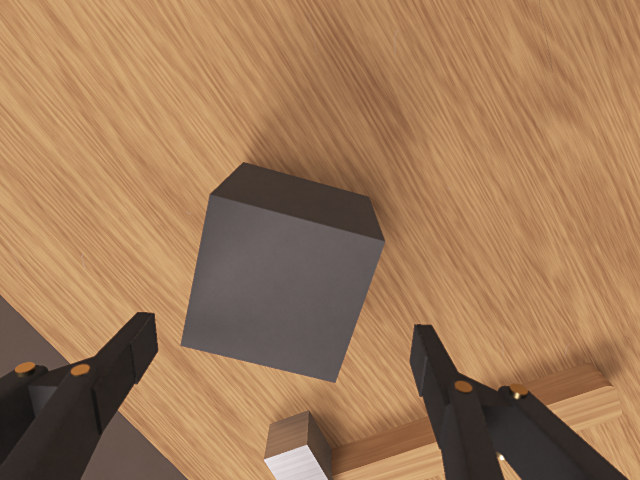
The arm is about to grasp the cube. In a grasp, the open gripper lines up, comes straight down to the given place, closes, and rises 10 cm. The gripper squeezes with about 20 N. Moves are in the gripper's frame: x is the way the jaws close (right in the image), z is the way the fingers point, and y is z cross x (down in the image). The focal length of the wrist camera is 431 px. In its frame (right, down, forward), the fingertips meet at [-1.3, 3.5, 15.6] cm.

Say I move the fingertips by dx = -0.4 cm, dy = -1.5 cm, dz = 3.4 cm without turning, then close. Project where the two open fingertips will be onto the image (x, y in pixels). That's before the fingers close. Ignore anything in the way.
[173, 257] and [390, 266]

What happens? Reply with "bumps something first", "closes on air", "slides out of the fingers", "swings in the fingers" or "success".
success
